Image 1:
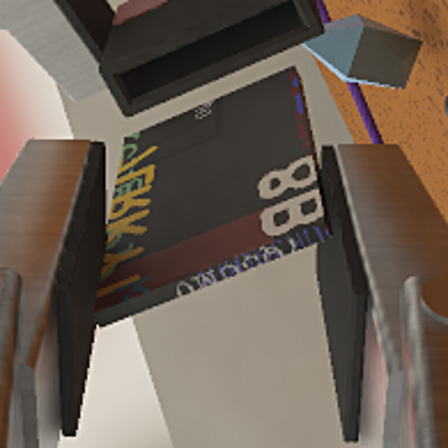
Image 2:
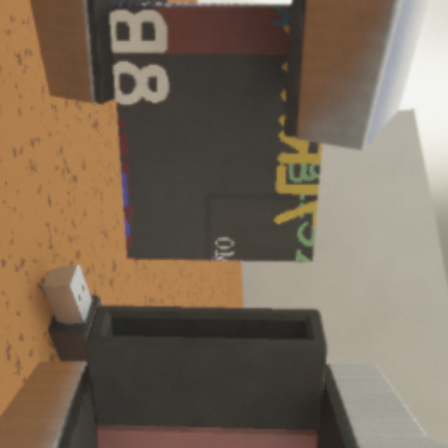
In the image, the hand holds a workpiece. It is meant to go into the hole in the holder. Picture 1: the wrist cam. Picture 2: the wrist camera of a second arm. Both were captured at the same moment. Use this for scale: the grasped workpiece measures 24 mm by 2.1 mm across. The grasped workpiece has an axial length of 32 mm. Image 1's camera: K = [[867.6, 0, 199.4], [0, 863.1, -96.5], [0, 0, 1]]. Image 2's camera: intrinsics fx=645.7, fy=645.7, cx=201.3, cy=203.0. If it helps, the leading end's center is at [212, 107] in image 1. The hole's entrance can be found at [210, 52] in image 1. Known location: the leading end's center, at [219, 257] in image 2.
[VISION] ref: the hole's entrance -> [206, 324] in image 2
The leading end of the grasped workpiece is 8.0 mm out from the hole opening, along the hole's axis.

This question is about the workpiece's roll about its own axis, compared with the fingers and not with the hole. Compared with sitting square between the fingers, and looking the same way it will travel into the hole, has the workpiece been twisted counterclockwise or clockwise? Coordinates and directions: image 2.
counterclockwise
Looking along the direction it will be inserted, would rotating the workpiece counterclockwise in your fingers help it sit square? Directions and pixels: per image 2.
No
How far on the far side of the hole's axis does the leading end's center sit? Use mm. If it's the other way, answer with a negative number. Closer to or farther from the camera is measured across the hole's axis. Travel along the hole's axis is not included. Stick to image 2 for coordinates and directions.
3.7
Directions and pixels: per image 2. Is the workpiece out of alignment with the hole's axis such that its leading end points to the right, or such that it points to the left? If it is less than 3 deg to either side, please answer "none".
none
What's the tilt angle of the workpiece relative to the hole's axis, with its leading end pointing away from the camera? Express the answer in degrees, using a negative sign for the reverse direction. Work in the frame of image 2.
0
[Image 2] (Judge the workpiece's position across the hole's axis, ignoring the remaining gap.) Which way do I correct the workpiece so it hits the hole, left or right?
left
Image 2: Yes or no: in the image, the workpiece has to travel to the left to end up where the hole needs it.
Yes
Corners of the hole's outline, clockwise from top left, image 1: [118, 76], [292, 0], [304, 26], [132, 101]
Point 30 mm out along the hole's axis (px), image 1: [208, 176]
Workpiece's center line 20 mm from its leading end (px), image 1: [210, 199]
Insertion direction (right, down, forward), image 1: [0.02, -0.26, 0.97]
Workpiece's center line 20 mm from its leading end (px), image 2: [220, 110]
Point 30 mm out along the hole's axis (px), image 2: [206, 103]
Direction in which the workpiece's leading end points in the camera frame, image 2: [0.01, 0.89, 0.45]
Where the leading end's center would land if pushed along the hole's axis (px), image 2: [219, 307]
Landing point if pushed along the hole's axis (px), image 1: [212, 79]
